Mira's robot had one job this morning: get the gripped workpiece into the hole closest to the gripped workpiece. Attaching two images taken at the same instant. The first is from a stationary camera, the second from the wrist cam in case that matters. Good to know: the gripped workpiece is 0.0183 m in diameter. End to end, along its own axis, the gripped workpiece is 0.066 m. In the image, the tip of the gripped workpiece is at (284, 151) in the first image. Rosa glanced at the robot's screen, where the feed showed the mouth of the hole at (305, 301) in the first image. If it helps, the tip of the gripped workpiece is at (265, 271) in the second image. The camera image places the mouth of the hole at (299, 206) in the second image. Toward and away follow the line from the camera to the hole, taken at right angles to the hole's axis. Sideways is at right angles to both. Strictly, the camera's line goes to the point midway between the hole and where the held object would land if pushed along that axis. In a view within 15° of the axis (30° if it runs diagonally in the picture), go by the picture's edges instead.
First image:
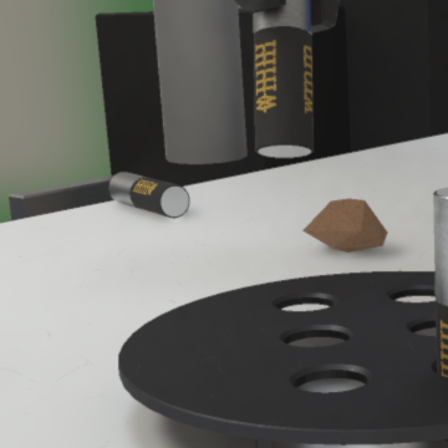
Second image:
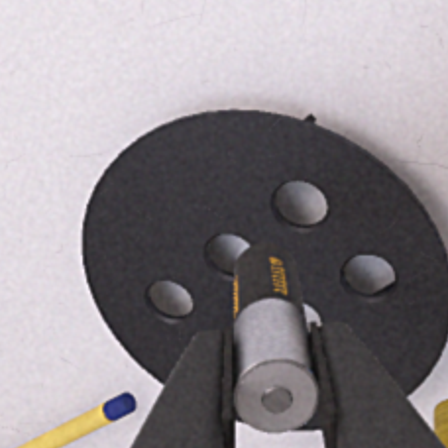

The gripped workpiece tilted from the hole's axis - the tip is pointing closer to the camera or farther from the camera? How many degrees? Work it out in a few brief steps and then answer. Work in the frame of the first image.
If it were straight, the gripped workpiece would be seen about 82° from end-on
It's seen about 103° from end-on
Its back end leans 103 - 82 = 21° farther from the camera, so its tip points closer to the camera
Answer: closer, 21 deg

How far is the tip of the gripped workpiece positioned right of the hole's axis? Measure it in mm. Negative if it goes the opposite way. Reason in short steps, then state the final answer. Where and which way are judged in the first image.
Tip at (284, 151), hole at (305, 301)
Gap along the axis ≈ 47.8 mm
Pushed straight in, it lands at (293, 299)
Its miss has a component of 12.0 px left
Scale that way ≈ 3.11 px/mm
Offset = 12.0 / 3.11 = 3.9 mm
Answer: -3.9

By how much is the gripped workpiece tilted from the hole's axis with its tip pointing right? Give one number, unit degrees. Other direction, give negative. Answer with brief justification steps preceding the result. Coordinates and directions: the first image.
Tip at (284, 151)
30 mm back along its center line: (283, 58)
If it were straight, that would be at (279, 53)
The difference has a component of 3.8 px right
At about 3.24 px/mm, that's 3.8 / 3.24 = 1.2 mm
Its back end leans asin(1.2 / 30) = 2° that way, so its tip points left
Answer: -2

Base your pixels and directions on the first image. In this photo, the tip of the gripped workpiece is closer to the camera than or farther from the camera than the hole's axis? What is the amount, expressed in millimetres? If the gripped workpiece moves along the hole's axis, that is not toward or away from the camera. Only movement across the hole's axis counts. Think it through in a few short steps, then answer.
The first image: tip at (284, 151), hole at (305, 301)
The second image: tip at (265, 271), hole at (299, 206)
Let g be the gap along the axis, d the offset away from the first image's camera, and s the offset to the right in the first image
s ≈ -3.8 mm
In the first image it looks 47.1 mm out along the axis: 0.96 g + 0.27 d = 47.1
In the second image it looks 21.2 mm out along the axis: 0.54 g - 0.73 d + 0.41 s = 21.2
Solving: g = 47.9 mm, d = 4.2 mm
Answer: farther, 4.2 mm
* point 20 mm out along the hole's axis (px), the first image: (301, 240)
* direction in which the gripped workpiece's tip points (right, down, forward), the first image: [0.02, 1.00, -0.09]
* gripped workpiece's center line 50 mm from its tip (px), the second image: (273, 360)
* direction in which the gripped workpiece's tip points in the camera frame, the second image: [-0.07, -0.32, 0.95]
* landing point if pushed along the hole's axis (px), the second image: (301, 193)

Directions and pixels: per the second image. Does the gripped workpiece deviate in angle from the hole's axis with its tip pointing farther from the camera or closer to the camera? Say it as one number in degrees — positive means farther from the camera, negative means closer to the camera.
17

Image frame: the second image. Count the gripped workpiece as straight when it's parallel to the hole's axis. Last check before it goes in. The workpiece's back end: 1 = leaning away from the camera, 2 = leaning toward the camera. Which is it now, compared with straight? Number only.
2
